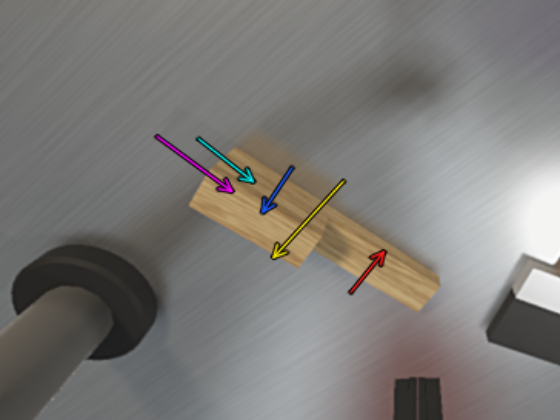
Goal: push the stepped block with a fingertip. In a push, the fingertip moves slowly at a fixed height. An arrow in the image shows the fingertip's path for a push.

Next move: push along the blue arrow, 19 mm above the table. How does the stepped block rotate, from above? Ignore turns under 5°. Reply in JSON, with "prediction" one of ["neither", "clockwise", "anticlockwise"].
{"prediction": "anticlockwise"}
